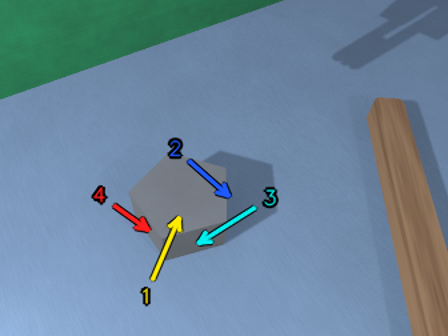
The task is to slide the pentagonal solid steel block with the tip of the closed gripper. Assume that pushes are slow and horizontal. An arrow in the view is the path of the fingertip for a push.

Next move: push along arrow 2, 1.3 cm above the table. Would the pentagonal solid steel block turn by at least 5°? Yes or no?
Yes
